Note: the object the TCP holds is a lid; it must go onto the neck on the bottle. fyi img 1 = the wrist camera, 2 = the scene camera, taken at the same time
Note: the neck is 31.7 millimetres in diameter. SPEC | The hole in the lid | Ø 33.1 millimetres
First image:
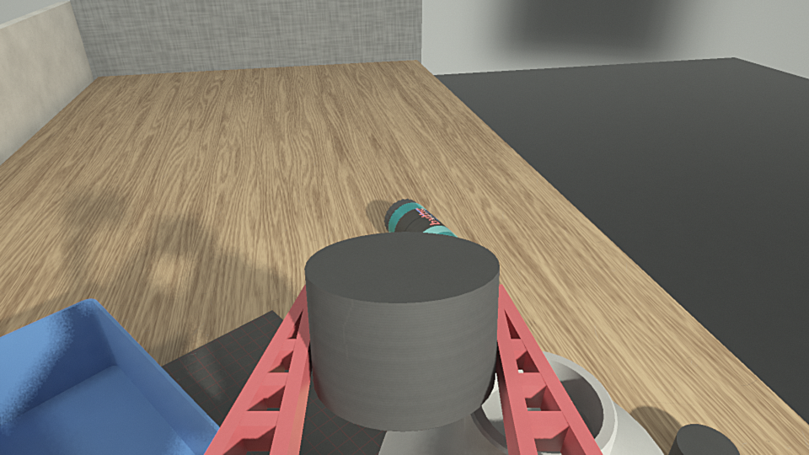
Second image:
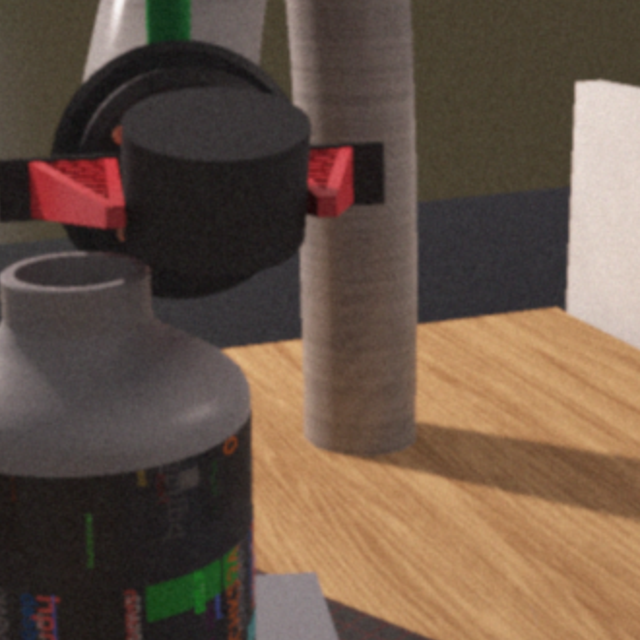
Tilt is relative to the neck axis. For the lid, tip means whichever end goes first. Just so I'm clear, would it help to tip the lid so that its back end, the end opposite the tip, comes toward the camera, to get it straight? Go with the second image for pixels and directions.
No
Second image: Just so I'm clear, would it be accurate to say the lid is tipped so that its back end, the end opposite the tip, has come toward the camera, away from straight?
Yes
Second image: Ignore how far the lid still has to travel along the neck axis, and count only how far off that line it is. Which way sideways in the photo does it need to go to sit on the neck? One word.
left
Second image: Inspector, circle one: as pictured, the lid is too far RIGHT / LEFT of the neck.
Right
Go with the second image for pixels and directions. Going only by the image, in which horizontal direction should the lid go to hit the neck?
Leftward
